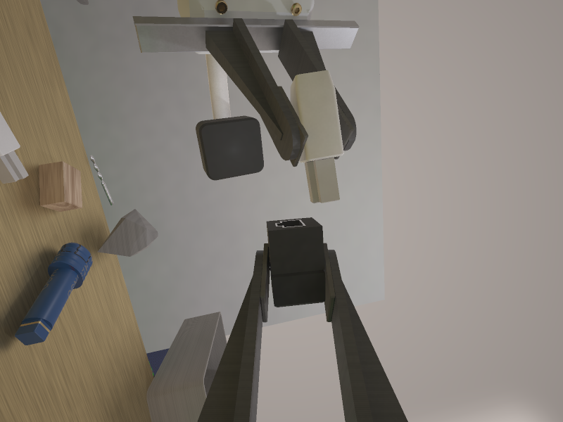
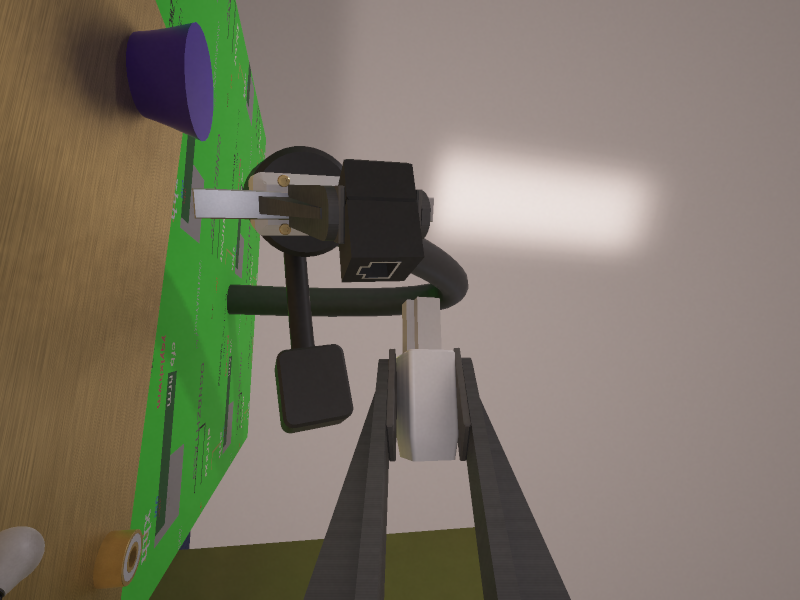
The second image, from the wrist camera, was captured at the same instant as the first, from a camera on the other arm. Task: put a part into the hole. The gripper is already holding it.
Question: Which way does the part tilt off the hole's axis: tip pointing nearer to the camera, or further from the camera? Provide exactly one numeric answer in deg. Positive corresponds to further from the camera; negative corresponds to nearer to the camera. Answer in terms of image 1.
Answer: 1
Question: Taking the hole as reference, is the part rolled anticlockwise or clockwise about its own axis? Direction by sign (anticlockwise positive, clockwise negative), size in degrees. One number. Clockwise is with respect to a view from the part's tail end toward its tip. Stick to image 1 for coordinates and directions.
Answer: 1
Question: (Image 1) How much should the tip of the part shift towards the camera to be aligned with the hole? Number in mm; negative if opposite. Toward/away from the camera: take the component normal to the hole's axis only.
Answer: -2.5
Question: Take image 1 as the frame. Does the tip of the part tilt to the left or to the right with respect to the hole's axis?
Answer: right
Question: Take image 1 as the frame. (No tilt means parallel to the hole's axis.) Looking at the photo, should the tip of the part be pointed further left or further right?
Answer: It should be pointed further left.
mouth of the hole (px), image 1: (292, 223)
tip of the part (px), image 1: (326, 200)
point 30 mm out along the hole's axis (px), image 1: (286, 143)
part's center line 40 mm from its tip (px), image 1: (309, 87)
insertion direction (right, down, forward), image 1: [0.07, 0.99, 0.14]
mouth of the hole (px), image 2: (380, 270)
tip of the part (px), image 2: (422, 302)
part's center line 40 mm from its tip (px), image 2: (426, 447)
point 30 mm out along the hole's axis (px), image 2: (391, 379)
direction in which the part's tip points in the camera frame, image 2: [-0.01, -0.96, 0.28]
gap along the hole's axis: 8.4 mm
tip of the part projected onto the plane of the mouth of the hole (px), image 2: (418, 275)
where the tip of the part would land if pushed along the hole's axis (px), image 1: (327, 222)
